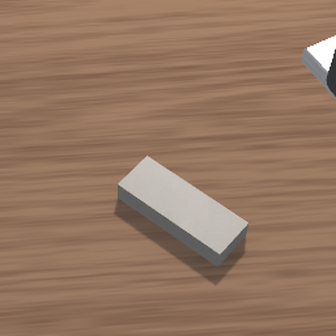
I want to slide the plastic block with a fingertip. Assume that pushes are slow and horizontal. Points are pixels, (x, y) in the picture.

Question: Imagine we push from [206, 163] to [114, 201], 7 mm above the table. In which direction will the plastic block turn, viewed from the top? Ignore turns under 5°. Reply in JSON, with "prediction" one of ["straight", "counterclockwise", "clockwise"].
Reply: {"prediction": "counterclockwise"}

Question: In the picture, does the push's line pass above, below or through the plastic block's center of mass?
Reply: Above it

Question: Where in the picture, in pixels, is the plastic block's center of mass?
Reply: [181, 210]

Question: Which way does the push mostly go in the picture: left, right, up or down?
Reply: left
